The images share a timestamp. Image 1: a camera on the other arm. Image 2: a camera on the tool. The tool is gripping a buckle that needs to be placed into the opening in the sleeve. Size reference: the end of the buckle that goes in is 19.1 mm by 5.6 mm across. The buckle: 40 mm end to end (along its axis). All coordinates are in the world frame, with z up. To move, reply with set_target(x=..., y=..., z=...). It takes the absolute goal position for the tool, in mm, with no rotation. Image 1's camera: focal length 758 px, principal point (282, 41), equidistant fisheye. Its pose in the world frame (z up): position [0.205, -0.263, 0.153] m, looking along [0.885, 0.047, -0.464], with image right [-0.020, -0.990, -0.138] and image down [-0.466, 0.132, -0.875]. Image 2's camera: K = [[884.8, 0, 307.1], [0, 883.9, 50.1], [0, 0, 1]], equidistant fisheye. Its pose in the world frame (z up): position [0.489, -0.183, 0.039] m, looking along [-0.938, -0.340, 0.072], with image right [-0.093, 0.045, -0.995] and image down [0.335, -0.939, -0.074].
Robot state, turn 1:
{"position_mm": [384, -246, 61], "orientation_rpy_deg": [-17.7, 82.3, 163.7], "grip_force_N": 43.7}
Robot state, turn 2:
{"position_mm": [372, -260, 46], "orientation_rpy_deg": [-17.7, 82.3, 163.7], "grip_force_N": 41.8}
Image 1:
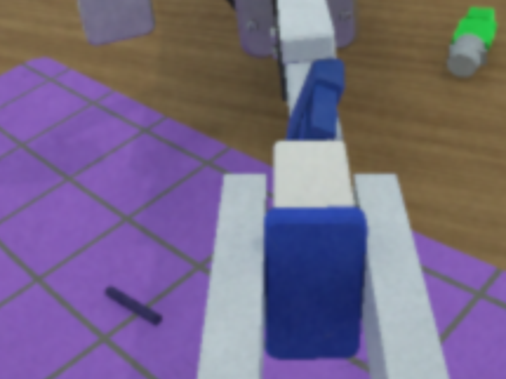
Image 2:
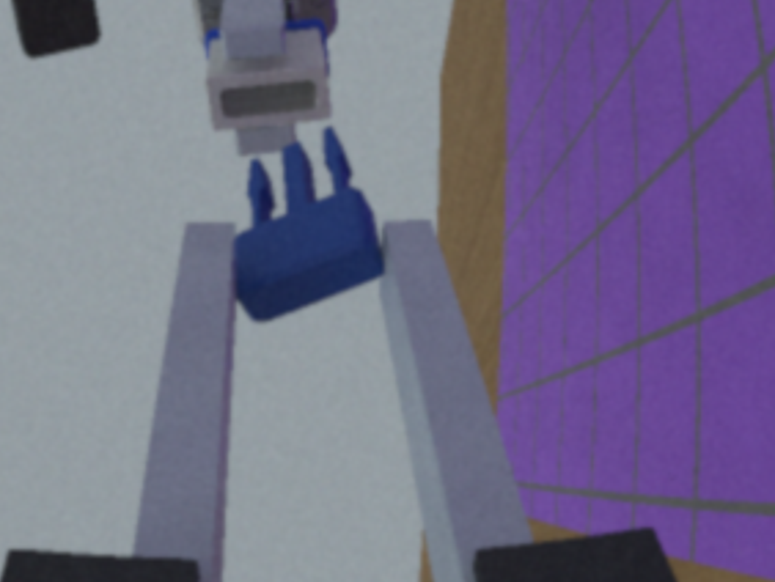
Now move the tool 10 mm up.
set_target(x=372, y=-260, z=56)
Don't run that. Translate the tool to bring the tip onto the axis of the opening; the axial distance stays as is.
set_target(x=373, y=-259, z=51)
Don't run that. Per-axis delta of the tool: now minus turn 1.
[-12, -14, -15]
